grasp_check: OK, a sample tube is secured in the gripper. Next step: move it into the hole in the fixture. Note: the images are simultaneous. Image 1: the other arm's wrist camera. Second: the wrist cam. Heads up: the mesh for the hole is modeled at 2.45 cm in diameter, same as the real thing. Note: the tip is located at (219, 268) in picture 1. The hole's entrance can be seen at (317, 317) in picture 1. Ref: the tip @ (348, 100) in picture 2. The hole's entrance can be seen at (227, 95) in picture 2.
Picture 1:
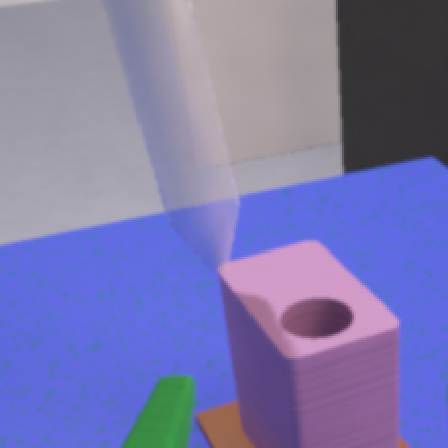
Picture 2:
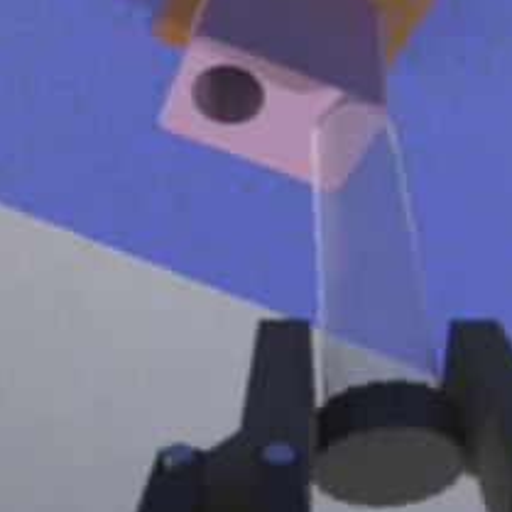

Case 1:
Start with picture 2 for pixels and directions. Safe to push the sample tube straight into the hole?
No. Tilt the sample tube's tail end 4° left and 5° to the far side, pivoting on its tip. Move the sample tube 0.0383 m left and 0.0098 m to the far side. Then slide it straight in.
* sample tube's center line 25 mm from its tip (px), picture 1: (201, 201)
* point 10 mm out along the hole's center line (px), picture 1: (315, 291)
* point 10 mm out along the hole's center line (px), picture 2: (223, 113)
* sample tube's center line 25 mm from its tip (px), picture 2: (353, 144)
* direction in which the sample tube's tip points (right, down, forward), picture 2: [0.00, -0.75, 0.67]
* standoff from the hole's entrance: 0.0083 m
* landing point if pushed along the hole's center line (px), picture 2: (348, 85)
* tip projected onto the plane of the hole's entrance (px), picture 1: (222, 289)
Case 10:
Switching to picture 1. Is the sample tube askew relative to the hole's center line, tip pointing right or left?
right
